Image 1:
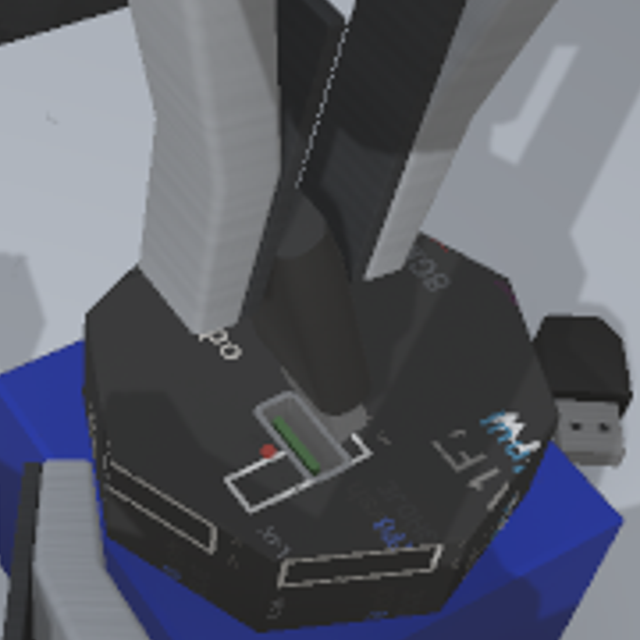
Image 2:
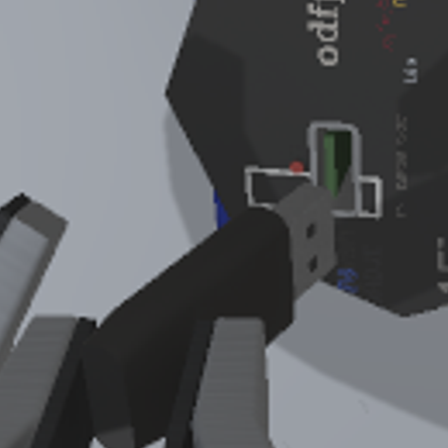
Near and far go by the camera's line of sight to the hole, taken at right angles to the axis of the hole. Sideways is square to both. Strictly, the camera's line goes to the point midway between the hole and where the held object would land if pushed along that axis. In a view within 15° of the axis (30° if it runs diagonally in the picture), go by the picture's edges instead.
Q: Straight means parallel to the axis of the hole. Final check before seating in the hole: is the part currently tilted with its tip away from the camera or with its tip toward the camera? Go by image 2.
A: It is tilted with its tip 9.1° toward the camera.

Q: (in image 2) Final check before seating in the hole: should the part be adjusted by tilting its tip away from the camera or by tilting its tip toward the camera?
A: It should be adjusted by tilting its tip 9.1° away from the camera.

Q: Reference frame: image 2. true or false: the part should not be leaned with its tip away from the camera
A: false

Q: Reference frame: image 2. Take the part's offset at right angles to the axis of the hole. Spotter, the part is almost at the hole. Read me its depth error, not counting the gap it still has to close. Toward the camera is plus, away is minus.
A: -2.5 mm

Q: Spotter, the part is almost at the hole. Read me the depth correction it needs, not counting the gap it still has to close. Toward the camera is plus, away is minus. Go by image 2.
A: +2.5 mm

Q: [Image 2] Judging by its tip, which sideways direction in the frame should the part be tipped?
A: Left

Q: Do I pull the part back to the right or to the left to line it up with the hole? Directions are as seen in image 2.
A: left

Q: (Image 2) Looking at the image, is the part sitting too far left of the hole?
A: No

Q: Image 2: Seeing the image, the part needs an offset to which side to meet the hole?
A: The left
